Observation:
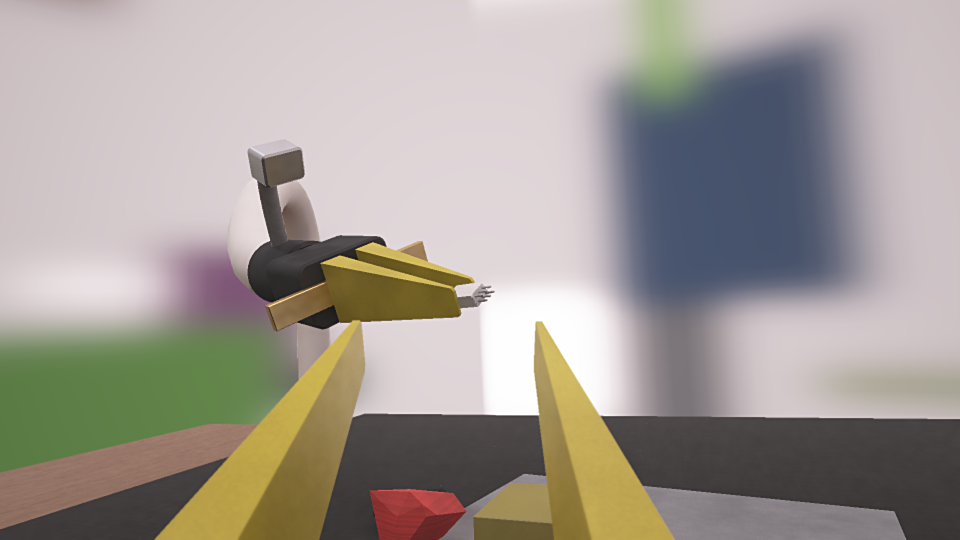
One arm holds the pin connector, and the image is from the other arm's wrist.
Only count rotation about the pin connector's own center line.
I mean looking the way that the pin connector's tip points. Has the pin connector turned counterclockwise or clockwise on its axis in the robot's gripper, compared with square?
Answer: Clockwise
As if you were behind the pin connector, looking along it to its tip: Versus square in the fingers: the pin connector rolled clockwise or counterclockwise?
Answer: Clockwise
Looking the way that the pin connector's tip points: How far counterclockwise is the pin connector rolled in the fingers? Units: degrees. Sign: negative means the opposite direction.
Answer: -19
